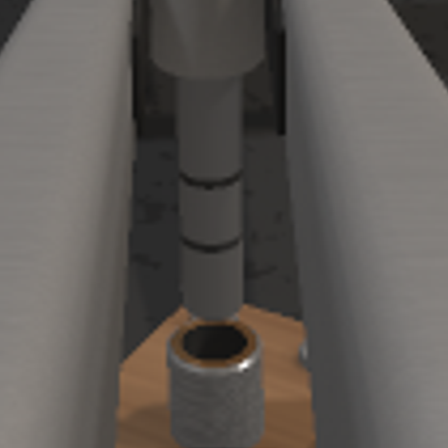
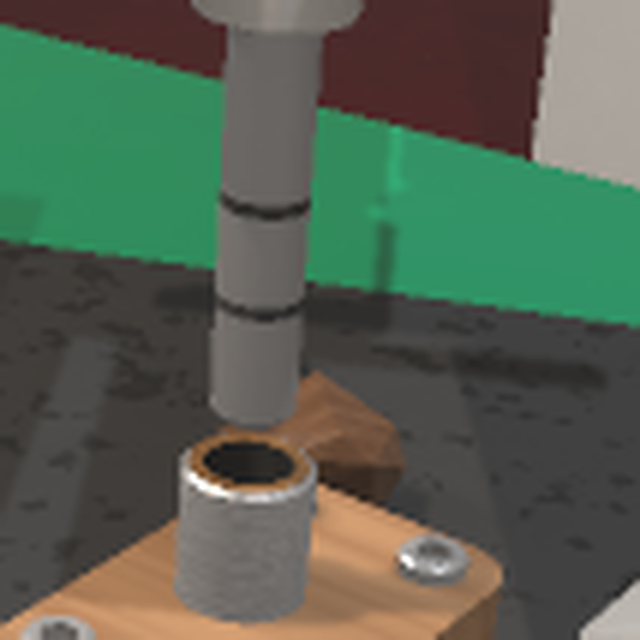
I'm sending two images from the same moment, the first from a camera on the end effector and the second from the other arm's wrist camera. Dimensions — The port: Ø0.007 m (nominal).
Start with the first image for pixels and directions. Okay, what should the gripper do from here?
It's lined up and straight, so push it straight in.
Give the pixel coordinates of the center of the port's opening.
(214, 342)
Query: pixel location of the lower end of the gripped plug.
(212, 309)
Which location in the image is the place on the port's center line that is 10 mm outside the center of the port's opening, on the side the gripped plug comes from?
(211, 262)
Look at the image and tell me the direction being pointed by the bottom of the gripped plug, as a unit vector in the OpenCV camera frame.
[0.04, 0.93, 0.36]
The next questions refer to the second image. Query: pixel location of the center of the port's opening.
(249, 463)
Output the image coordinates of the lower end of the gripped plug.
(252, 416)
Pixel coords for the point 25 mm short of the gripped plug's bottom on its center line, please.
(272, 81)
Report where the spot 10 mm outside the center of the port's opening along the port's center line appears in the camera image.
(258, 340)
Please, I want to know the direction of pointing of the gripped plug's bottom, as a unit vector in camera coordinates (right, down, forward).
[-0.07, 0.81, 0.59]
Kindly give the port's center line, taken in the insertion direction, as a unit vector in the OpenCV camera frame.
[-0.08, 0.80, 0.59]
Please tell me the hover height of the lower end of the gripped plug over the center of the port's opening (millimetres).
4 mm
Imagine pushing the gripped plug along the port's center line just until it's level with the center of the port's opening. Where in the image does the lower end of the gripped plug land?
(249, 464)
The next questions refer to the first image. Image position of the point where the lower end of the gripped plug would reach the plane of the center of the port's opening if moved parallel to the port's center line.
(214, 341)
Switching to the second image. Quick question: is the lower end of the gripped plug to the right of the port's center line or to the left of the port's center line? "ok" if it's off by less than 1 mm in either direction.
ok
